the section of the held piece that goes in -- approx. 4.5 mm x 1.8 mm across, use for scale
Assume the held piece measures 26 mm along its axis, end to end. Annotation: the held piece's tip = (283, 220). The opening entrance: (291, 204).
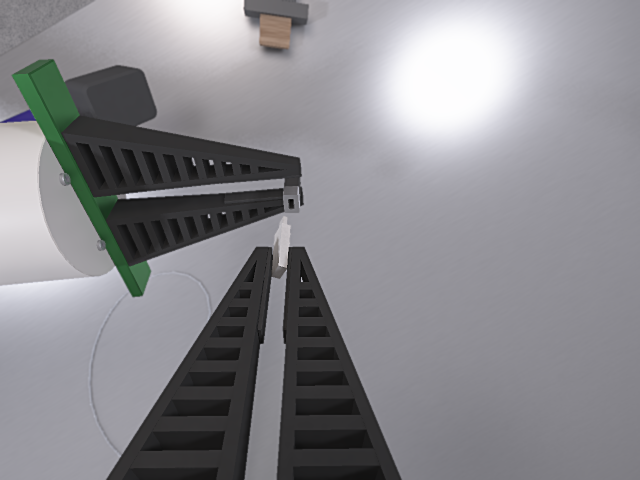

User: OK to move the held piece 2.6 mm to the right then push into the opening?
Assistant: Not yet. Tilt the held piece's back end 8° nearer to the camera, pivoting on its leading end. Roll it 28° anticlockwise, as seen from its back end. Then make that move, and slide it straight in.

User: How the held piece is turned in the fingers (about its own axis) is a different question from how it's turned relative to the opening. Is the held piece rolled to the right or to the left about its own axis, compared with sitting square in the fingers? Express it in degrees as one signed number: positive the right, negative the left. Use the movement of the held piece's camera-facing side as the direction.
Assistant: 26

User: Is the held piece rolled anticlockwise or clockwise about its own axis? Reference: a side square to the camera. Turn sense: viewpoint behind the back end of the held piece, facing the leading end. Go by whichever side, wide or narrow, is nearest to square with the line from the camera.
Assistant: Clockwise
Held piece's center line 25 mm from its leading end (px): (279, 269)
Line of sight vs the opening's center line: 35°
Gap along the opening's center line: 11.2 mm
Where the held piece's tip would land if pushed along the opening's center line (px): (285, 204)
